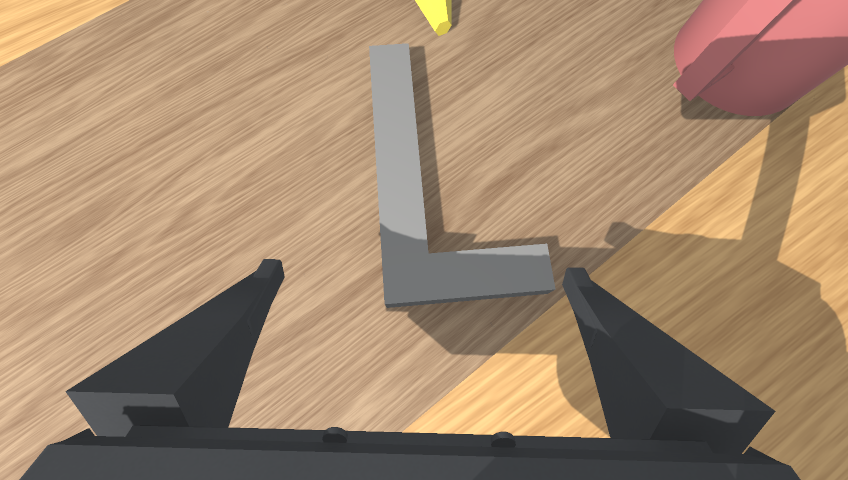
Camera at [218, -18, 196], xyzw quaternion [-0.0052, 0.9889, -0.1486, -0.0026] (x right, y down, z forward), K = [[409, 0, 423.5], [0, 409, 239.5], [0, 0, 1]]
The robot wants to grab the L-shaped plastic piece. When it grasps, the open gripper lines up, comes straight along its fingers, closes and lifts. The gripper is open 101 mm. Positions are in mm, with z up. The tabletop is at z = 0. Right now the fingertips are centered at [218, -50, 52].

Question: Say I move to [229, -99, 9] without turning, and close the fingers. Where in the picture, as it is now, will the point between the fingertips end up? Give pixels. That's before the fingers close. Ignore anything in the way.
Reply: [401, 193]

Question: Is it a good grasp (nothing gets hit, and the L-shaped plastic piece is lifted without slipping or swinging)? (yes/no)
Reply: yes

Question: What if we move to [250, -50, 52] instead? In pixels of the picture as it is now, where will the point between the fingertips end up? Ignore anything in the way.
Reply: [334, 271]

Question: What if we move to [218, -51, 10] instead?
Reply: [423, 289]

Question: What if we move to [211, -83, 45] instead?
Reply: [441, 195]
